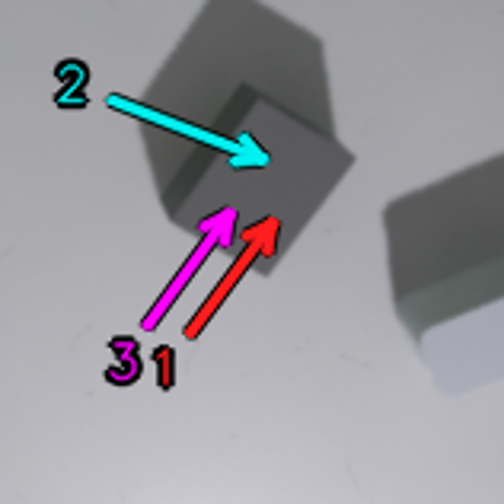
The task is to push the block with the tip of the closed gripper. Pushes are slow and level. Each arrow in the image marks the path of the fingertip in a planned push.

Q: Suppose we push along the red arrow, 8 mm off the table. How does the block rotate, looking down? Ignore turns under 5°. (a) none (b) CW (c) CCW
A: c
